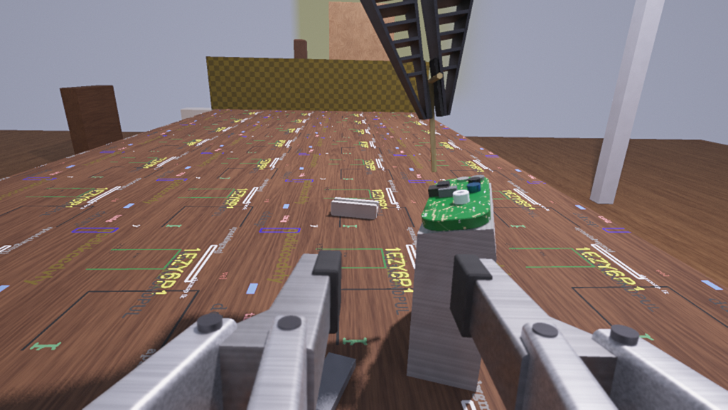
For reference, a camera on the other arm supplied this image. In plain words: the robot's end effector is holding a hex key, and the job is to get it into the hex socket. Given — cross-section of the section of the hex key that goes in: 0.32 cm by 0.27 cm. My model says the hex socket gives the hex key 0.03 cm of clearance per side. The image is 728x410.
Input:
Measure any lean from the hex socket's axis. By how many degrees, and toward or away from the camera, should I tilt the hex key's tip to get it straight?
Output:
8 degrees, away from the camera.
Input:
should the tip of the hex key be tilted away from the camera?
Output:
yes
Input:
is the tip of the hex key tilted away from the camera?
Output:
no
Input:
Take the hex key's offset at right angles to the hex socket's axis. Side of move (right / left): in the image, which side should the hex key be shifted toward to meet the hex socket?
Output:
Right
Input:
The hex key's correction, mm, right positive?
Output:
11.9 mm
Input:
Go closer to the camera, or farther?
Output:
Closer.
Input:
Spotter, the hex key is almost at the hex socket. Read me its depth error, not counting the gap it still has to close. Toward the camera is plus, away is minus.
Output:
-43.0 mm
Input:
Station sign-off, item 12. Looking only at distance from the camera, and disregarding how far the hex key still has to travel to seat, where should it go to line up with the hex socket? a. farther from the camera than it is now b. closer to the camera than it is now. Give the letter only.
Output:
b
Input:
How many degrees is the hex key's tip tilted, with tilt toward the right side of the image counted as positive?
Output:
-5°
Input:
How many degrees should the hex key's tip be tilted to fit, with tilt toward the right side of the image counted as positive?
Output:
5°
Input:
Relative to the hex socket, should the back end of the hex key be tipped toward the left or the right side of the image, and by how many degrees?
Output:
Toward the left side, 5 degrees
